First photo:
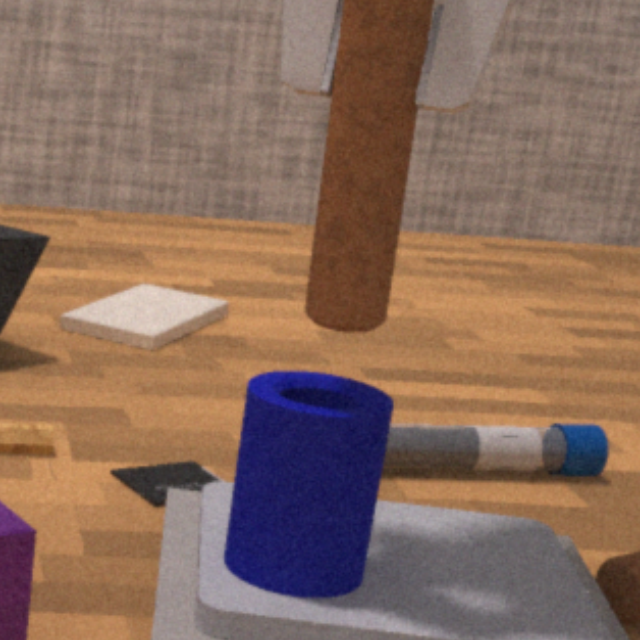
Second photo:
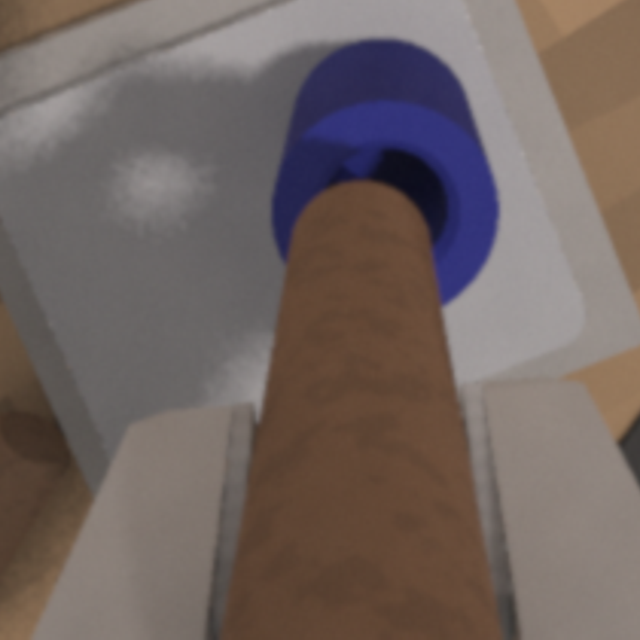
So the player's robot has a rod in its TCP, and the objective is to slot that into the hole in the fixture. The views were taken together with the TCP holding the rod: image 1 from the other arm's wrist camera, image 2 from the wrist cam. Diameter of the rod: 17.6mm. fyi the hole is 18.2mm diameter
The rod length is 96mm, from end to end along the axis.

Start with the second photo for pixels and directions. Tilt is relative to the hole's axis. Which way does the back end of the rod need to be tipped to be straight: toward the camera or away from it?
The back end needs to be tipped away from the camera.

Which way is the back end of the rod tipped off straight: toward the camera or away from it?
The back end is tipped toward the camera.

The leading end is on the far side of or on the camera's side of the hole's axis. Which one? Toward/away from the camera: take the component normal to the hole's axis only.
Camera's side

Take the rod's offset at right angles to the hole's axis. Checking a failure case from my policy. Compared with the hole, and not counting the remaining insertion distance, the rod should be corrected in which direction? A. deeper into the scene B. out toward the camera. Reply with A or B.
A

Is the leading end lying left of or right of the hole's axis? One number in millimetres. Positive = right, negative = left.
-3.4

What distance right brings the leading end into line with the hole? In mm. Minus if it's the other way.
3.4

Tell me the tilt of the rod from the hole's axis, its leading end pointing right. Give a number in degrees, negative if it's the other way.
0
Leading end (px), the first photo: (344, 322)
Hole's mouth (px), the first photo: (320, 392)
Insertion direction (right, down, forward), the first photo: [-0.08, 0.93, 0.35]
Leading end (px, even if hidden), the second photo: (360, 245)
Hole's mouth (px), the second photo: (385, 212)
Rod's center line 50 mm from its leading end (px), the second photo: (360, 447)
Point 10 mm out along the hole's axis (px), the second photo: (386, 239)
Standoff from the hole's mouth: 17.4 mm
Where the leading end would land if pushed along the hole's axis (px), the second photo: (361, 198)
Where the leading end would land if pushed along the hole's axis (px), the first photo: (331, 398)
